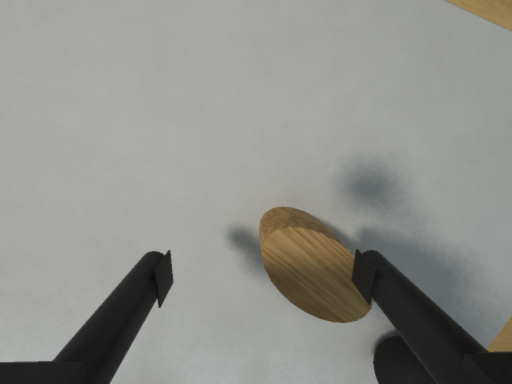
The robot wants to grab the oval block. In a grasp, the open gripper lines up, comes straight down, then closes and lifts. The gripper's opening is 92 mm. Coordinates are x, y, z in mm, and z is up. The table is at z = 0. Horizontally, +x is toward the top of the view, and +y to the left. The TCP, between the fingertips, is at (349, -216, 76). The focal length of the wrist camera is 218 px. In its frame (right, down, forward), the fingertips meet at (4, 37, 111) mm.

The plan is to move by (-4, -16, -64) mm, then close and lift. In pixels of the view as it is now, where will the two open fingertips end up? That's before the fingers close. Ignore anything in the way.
(220, 223) and (336, 222)

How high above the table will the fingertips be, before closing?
12 mm

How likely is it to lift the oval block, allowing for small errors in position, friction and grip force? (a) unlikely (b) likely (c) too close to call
a
